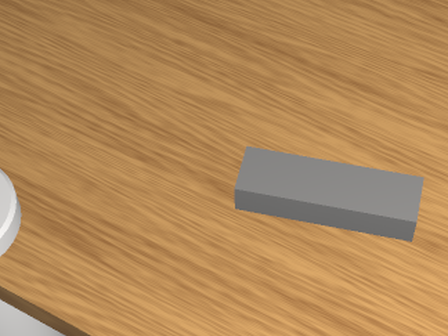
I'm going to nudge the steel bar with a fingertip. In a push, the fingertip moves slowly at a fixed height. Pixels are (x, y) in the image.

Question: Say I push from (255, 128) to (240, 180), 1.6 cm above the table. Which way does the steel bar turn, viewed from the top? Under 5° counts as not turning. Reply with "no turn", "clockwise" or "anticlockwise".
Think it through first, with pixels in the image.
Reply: In the image, it goes mostly down.
The center of mass is at (328, 193).
The push's line passes left of the center of mass.
Pushing down, left of the center of mass, turns it counterclockwise.
Answer: anticlockwise
